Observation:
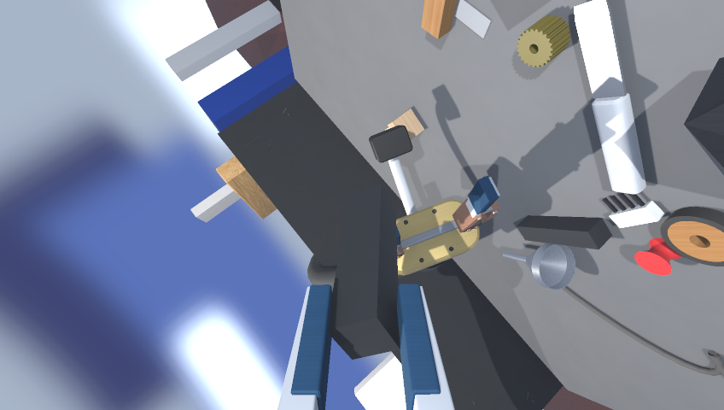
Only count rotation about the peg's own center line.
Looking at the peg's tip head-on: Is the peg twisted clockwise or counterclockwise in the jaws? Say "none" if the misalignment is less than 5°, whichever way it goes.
clockwise
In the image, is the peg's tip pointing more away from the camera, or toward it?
away
